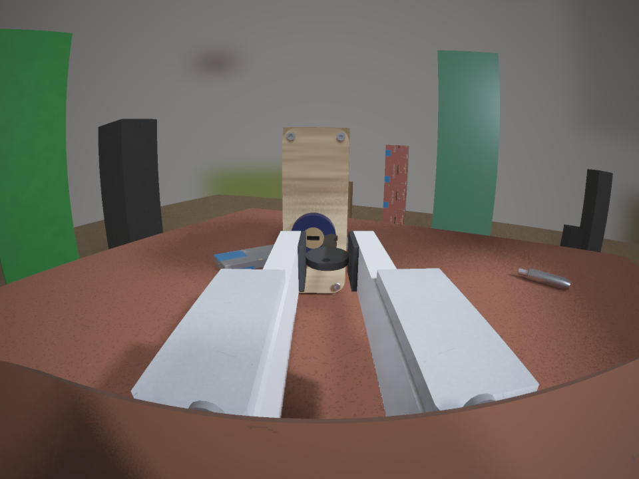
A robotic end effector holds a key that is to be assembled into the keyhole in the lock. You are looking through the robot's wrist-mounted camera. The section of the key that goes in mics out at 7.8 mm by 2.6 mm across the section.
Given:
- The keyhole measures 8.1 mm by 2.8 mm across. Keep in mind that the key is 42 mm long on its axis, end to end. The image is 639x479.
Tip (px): (332, 236)
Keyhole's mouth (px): (313, 238)
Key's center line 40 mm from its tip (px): (325, 265)
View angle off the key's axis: 20.2 degrees
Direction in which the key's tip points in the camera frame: [0.11, -0.35, 0.93]
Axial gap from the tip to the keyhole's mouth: 16.5 mm
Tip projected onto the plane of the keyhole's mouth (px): (331, 229)
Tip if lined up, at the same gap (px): (312, 245)
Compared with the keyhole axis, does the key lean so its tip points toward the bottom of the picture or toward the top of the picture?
Up
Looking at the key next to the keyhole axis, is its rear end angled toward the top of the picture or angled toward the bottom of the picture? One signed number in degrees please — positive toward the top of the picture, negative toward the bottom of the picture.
-4.4
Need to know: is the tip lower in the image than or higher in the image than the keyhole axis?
Higher
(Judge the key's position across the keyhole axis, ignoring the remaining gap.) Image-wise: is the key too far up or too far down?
Too far up
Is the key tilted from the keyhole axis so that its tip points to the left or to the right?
Right
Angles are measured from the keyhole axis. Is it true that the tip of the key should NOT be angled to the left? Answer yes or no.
no
